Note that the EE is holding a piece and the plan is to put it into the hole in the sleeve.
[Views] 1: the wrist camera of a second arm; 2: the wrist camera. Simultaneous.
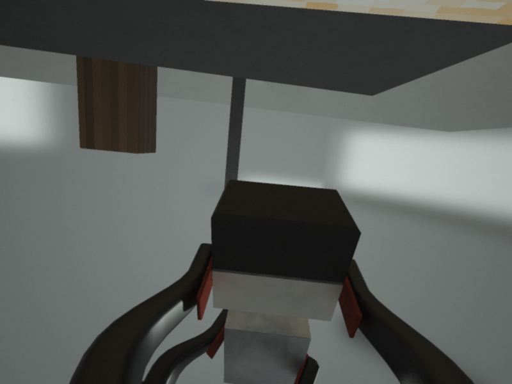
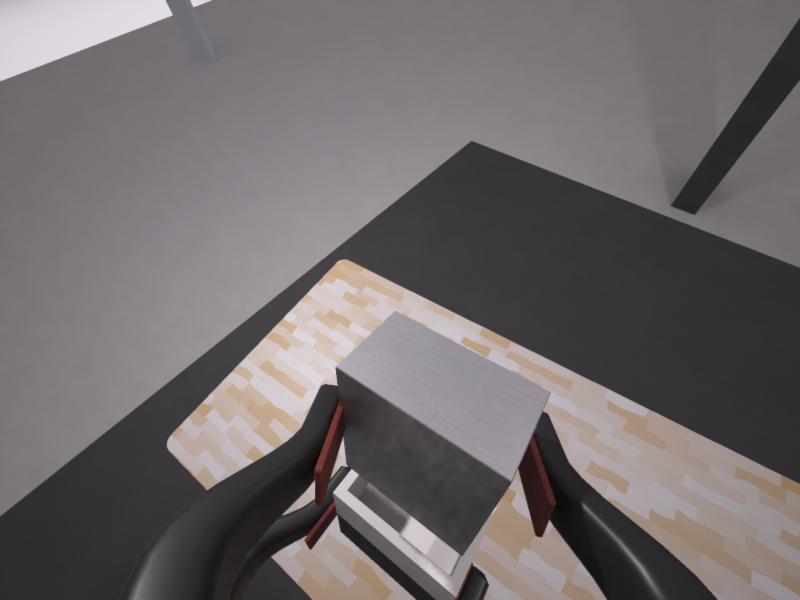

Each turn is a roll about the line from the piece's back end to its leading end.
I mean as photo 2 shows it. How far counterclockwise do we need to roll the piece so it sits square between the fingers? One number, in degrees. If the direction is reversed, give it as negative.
28.6

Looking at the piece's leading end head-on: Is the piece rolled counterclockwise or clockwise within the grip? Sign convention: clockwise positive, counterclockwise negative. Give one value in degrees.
-28.6

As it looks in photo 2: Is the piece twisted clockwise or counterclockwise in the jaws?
clockwise
